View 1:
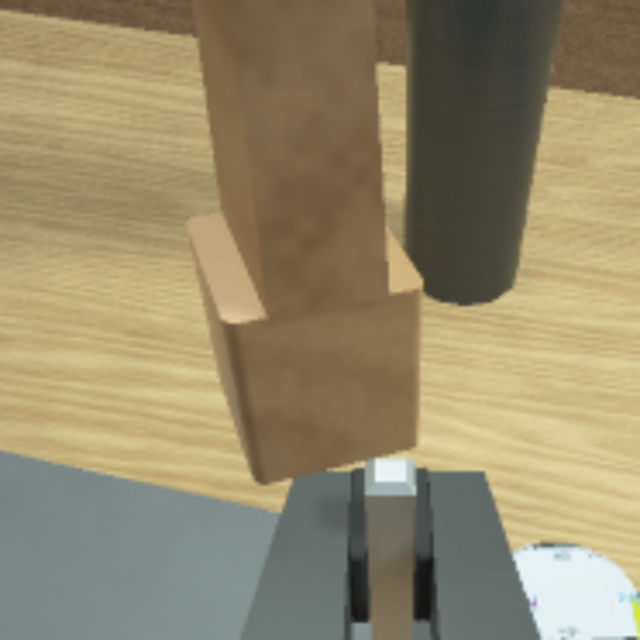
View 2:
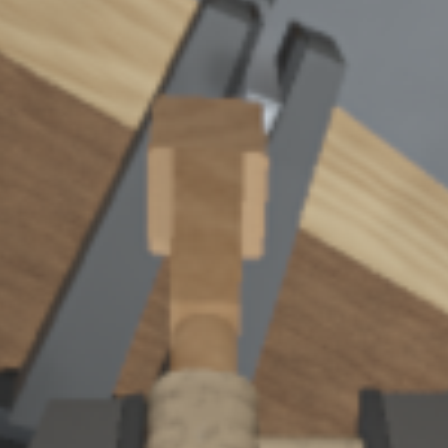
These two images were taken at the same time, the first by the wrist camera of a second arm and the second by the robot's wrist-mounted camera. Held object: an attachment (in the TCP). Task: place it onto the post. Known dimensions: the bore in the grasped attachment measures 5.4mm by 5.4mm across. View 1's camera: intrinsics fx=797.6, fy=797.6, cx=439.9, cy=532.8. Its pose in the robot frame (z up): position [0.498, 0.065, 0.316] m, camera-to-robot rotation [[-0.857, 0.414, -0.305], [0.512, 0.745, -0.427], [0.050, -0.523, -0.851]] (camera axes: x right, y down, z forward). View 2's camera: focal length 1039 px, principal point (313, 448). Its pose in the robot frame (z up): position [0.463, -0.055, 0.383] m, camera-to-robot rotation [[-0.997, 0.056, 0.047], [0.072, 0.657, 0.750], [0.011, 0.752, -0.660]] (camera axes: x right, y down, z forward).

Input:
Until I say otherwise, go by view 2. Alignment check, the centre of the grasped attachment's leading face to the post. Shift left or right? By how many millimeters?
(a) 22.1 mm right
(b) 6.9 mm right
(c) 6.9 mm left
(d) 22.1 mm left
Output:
b
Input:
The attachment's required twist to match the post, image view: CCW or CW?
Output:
CW
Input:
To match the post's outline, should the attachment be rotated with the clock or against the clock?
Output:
with
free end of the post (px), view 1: (390, 470)
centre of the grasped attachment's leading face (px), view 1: (317, 414)
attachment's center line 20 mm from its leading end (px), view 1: (295, 195)
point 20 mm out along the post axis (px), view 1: (388, 297)
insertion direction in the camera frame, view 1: [-0.04, 0.64, 0.77]
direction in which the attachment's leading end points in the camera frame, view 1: [-0.04, 0.64, 0.77]
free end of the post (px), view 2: (257, 116)
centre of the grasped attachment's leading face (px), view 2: (208, 148)
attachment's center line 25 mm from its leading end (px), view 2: (206, 243)
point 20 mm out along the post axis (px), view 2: (262, 182)
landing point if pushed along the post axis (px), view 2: (208, 117)
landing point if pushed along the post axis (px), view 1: (325, 490)
